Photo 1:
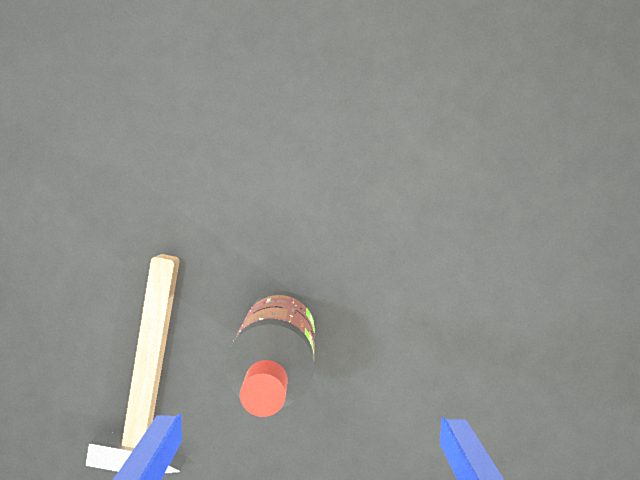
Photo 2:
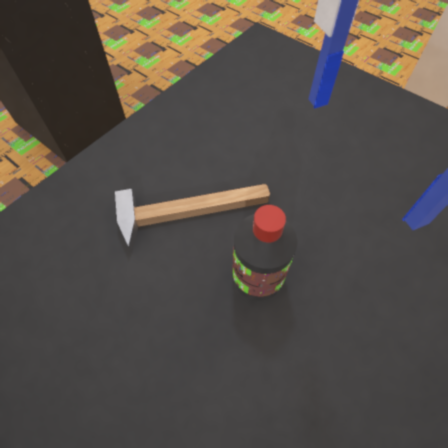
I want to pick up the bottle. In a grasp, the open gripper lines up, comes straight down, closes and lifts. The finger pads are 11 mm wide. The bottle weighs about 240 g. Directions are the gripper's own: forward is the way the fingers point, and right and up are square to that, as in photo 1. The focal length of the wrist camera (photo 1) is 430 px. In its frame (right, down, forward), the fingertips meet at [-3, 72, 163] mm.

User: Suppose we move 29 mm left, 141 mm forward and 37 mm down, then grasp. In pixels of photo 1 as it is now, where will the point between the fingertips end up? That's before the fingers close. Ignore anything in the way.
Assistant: [272, 364]

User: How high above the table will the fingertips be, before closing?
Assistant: 91 mm

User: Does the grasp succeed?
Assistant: Yes.
